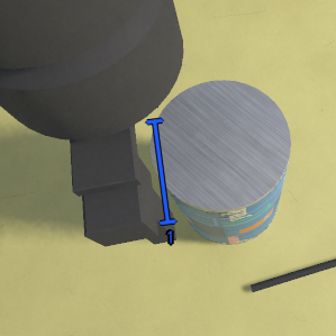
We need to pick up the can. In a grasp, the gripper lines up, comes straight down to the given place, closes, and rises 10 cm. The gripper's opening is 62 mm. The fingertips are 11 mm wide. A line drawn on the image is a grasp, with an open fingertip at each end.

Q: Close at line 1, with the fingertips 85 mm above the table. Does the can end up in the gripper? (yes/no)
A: no
